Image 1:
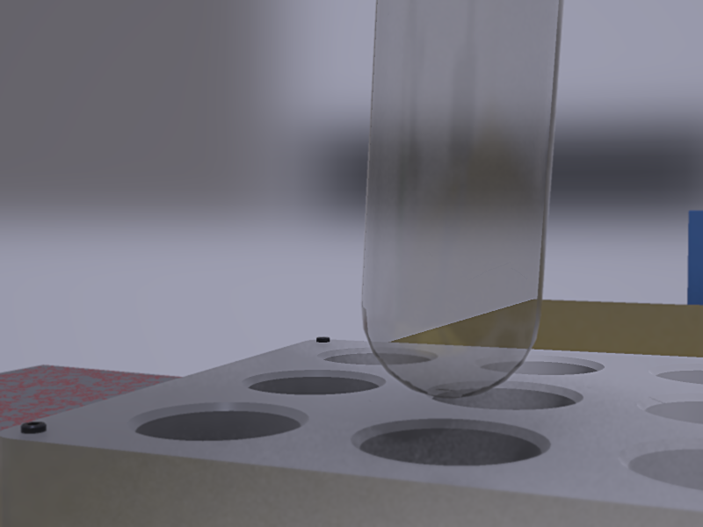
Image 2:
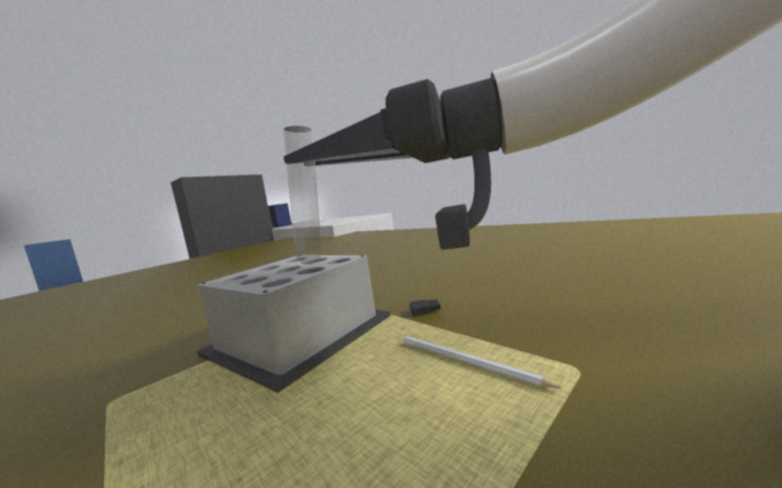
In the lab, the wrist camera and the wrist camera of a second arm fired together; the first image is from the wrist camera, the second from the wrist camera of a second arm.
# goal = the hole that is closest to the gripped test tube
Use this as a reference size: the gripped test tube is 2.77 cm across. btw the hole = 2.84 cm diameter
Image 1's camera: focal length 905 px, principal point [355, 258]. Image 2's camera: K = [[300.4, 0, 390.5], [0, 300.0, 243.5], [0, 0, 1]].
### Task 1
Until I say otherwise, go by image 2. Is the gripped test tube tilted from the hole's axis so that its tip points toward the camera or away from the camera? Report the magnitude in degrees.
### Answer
toward, 0.1°
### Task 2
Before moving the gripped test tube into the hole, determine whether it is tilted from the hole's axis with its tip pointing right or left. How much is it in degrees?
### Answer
left, 5.2°
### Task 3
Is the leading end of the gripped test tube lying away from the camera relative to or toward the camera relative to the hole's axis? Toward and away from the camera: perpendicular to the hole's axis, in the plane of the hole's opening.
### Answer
toward
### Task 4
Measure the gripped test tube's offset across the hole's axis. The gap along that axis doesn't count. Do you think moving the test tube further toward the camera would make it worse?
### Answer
Yes
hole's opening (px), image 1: [449, 439]
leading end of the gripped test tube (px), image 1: [444, 393]
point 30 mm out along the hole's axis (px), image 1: [450, 249]
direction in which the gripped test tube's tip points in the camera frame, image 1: [-0.05, 0.99, 0.11]
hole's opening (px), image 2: [310, 270]
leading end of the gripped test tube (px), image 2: [309, 264]
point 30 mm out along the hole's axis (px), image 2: [305, 243]
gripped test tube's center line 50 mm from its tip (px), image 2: [305, 217]
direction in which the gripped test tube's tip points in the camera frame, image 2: [0.05, 0.99, 0.13]
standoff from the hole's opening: 0.0074 m
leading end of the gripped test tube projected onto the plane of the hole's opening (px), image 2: [310, 270]
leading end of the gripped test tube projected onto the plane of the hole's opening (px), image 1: [444, 440]
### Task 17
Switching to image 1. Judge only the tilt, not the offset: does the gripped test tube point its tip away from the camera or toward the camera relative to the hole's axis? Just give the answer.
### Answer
away
